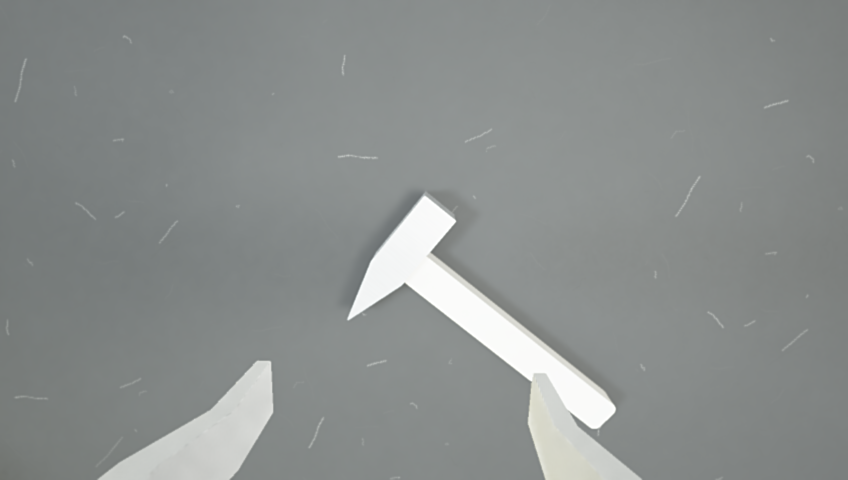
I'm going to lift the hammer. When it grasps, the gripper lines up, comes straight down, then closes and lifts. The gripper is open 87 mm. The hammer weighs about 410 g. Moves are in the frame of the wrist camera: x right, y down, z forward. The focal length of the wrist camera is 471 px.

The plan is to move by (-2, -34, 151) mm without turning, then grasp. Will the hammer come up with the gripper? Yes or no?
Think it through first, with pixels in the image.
Open fingertips: (342, 263) and (475, 268)
Their height above the table: 19 mm
Way in: clear.
The fingers overlap it by 6 mm from their tips.
Width at the pads: 37 mm
Once gripped, the pads press on it about 5° from head-on.
Weight: about 410 g
Center of mass: (414, 260), 14 mm horizontally from the middle of where it's gripped
The pads can hold that.
Answer: Yes

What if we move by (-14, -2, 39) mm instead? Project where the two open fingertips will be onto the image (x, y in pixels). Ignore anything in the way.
(267, 354) and (474, 362)

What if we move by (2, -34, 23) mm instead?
(296, 280) and (521, 289)

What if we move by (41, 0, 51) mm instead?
(401, 351) and (597, 359)

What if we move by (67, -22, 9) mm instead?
(467, 317) and (714, 326)
